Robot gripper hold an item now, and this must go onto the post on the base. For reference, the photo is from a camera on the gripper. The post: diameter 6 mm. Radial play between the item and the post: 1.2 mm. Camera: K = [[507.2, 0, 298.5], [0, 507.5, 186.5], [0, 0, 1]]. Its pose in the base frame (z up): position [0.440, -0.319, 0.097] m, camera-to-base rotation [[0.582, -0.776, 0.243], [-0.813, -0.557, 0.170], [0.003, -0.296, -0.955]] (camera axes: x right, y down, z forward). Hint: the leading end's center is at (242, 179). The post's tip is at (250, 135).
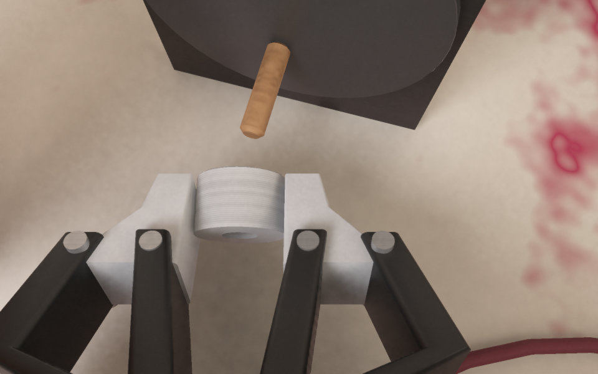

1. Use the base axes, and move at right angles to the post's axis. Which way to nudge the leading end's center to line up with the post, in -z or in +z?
+z
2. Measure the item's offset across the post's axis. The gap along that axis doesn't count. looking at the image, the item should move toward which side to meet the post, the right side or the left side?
the left side
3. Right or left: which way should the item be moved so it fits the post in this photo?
left
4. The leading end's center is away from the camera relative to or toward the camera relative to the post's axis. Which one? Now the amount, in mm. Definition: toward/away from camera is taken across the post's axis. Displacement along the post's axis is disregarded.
away, 7.6 mm
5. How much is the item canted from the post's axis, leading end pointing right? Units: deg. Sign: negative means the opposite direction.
-15.3
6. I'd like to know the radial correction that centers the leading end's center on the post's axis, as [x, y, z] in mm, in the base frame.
[0.1, -0.2, 7.7]
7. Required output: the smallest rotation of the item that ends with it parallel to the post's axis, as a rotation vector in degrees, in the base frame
[0, 1, -15]
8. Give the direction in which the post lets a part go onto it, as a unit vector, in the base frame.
[0.94, 0.35, 0.00]
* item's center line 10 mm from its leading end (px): (240, 219)
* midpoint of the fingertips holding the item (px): (242, 198)
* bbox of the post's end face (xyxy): [242, 131, 258, 138]
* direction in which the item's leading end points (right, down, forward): [0.00, -0.96, 0.27]
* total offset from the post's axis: 7.8 mm
